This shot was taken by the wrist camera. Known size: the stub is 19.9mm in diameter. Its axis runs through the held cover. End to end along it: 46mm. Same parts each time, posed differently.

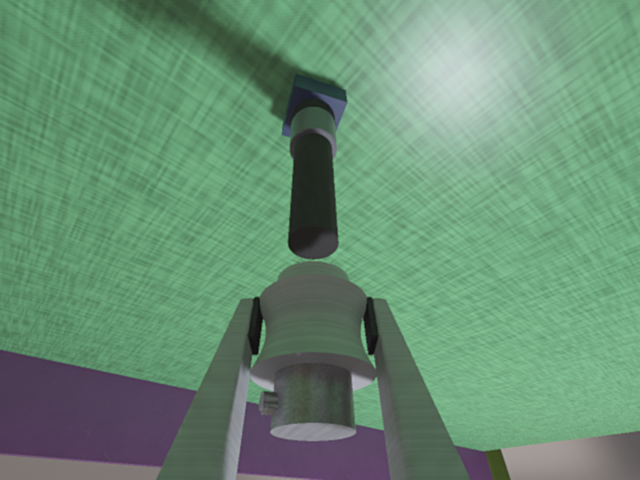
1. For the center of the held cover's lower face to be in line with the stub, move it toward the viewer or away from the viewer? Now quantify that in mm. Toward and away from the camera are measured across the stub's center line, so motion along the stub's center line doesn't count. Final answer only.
0 mm
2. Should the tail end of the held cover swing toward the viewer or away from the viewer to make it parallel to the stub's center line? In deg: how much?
0 degrees
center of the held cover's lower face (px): (313, 282)
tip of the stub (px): (313, 244)
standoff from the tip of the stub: 18 mm

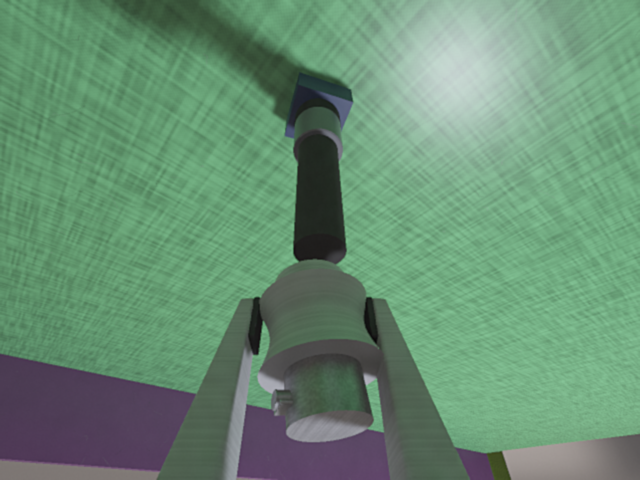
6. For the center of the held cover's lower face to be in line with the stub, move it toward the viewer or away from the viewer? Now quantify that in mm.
4 mm toward
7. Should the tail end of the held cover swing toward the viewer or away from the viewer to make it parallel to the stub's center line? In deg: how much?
6 degrees away
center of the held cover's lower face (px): (310, 284)
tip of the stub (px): (319, 251)
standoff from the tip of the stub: 11 mm

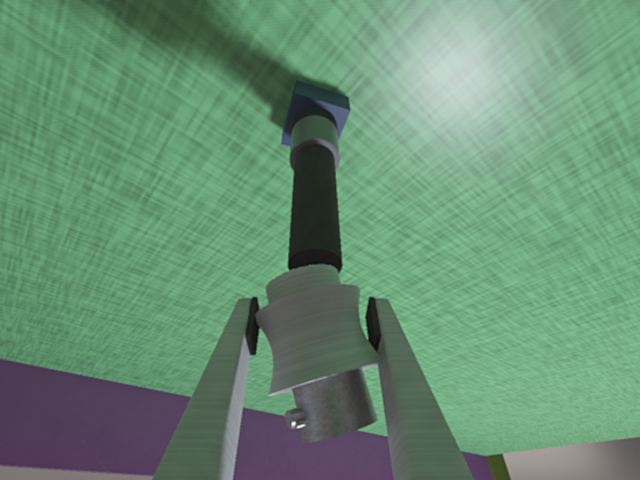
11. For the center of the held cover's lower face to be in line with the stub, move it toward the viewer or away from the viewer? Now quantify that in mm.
1 mm away
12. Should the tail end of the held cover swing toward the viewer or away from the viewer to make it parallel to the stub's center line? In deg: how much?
15 degrees toward
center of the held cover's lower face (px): (301, 280)
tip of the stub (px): (315, 266)
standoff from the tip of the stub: 7 mm

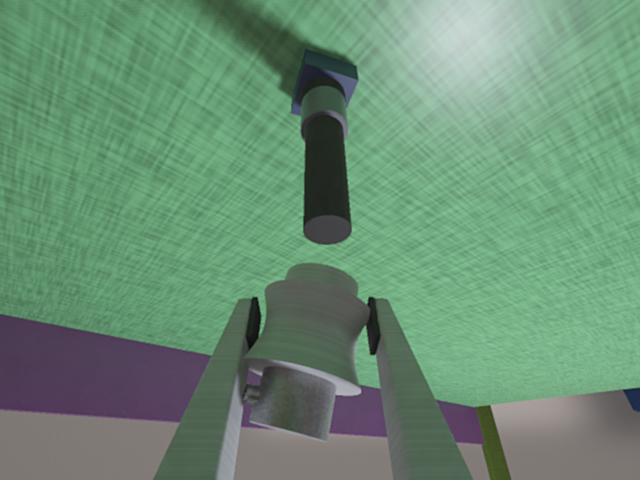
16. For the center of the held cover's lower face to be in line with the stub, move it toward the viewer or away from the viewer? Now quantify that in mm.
5 mm away
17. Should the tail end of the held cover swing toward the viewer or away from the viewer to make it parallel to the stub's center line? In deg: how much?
1 degree toward
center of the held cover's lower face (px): (322, 281)
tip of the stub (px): (327, 231)
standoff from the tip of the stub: 25 mm
